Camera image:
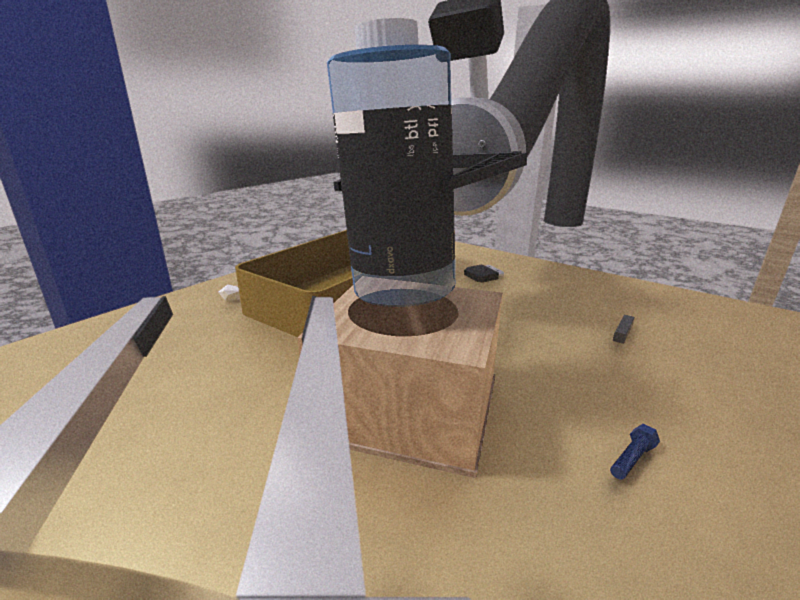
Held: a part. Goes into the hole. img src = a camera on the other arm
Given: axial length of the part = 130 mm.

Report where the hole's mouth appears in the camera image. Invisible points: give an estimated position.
(403, 309)
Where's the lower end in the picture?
(404, 288)
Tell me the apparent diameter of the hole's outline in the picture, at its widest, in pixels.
111
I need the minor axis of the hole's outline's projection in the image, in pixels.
47
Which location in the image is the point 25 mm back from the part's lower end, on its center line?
(401, 246)
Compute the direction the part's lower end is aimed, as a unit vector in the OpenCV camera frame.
[0.07, 0.92, 0.39]
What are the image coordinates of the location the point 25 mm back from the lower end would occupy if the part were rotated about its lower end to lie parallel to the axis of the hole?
(405, 246)
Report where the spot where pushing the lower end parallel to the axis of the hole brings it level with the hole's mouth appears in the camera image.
(404, 308)
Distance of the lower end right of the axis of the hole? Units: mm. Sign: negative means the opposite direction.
+0.9
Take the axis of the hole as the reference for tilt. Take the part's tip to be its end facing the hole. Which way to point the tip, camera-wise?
Away from the camera.
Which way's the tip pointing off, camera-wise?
Toward the camera.
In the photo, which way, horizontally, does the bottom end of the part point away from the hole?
Right
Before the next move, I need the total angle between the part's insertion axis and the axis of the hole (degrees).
5
